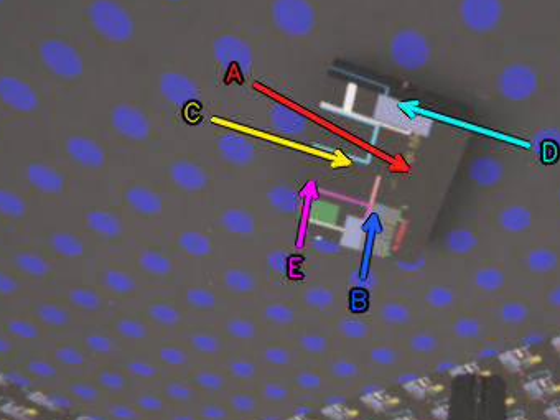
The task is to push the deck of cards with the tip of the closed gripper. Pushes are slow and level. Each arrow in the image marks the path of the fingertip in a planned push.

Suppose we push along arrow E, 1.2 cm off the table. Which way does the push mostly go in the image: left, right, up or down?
up

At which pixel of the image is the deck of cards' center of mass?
[380, 173]

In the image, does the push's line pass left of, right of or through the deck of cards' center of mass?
Left of it

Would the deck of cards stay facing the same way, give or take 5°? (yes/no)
no
